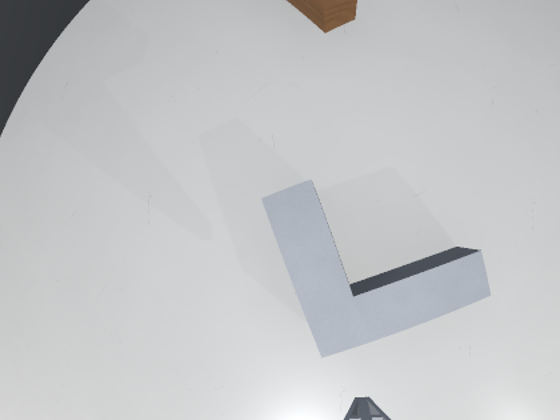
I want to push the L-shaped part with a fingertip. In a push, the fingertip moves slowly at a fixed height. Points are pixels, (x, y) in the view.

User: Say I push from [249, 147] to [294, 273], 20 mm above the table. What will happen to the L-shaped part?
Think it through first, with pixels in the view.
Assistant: In the view, it goes mostly down.
The center of mass is at [365, 278].
The push's line passes left of the center of mass.
Pushing down, left of the center of mass, turns it counterclockwise.
Answer: It slides, and turns counterclockwise by about 20° (seen from above).
